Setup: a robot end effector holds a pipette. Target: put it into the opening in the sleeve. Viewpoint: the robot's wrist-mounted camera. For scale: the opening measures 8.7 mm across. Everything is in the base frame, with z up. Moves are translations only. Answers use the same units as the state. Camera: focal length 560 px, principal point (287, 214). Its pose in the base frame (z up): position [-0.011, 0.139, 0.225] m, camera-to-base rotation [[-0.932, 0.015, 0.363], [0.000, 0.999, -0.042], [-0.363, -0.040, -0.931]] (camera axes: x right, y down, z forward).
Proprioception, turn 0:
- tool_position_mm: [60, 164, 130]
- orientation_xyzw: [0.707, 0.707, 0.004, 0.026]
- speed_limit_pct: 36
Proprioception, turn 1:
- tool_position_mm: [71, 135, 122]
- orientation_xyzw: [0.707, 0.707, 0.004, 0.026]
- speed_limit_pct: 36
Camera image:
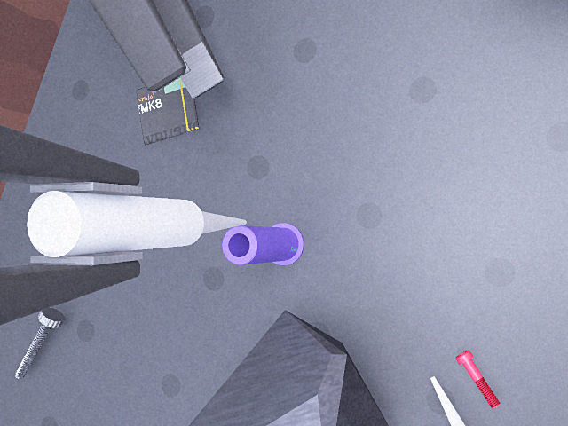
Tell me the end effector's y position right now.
135 mm
